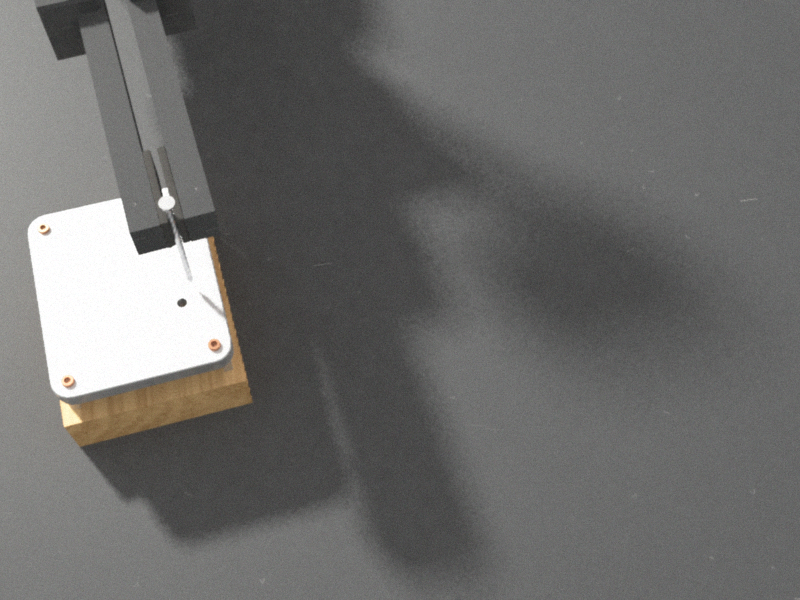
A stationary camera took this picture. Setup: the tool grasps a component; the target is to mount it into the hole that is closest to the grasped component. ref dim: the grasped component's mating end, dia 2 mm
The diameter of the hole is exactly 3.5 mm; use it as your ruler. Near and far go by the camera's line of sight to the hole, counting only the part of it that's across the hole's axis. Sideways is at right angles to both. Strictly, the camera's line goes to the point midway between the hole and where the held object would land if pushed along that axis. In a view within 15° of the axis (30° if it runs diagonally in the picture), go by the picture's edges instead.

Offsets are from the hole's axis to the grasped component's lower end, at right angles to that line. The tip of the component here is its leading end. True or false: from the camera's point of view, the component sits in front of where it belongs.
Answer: False
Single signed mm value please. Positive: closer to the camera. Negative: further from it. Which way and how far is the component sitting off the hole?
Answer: -4.7
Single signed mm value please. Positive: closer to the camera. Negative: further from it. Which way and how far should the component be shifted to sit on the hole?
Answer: 4.7
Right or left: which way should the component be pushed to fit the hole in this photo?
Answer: It should be pushed to the left.
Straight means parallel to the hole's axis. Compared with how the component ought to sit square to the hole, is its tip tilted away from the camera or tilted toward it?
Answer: Away from the camera
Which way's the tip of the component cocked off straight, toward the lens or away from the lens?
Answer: Away
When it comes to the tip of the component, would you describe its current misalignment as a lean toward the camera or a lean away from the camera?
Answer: Away
